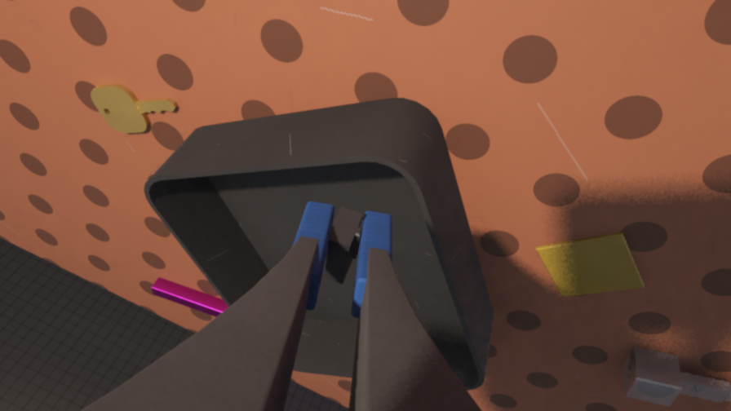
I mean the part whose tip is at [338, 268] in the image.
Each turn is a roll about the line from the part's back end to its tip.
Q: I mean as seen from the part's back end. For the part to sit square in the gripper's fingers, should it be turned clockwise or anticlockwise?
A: anticlockwise
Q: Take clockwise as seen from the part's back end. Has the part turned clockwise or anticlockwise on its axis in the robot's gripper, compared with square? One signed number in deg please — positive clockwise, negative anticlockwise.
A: +12
